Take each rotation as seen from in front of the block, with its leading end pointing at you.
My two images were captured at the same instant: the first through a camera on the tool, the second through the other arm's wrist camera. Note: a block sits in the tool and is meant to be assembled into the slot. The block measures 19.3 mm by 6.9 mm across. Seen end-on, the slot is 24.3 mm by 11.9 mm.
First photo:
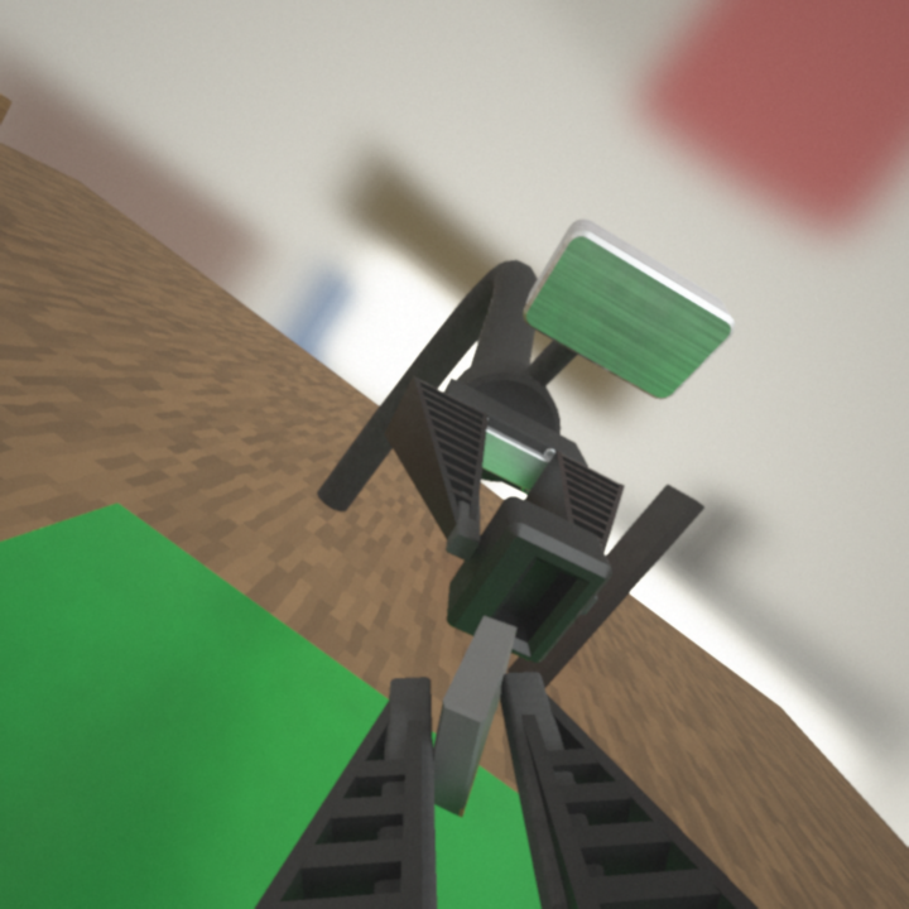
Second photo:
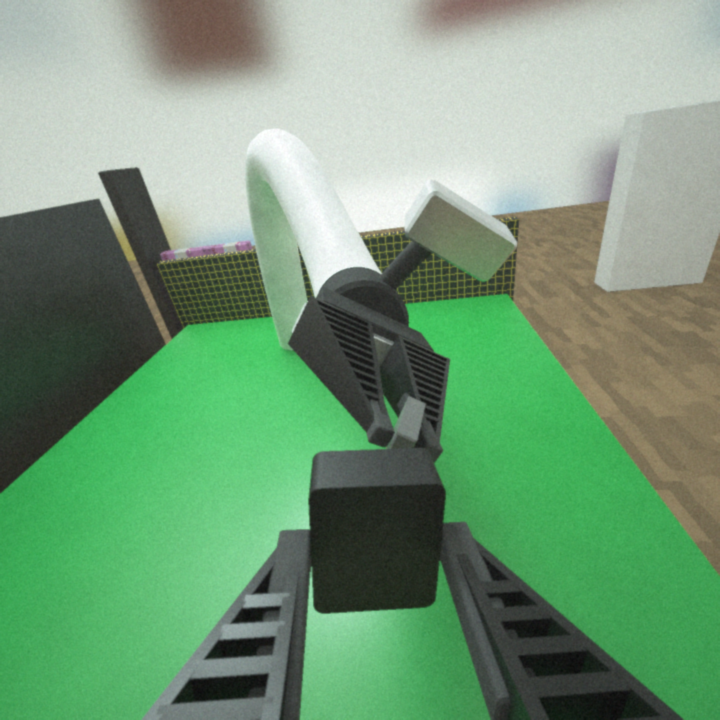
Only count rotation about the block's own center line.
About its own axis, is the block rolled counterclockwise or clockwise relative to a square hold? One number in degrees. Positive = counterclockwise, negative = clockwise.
10

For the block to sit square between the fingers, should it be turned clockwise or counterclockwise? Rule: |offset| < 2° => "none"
clockwise
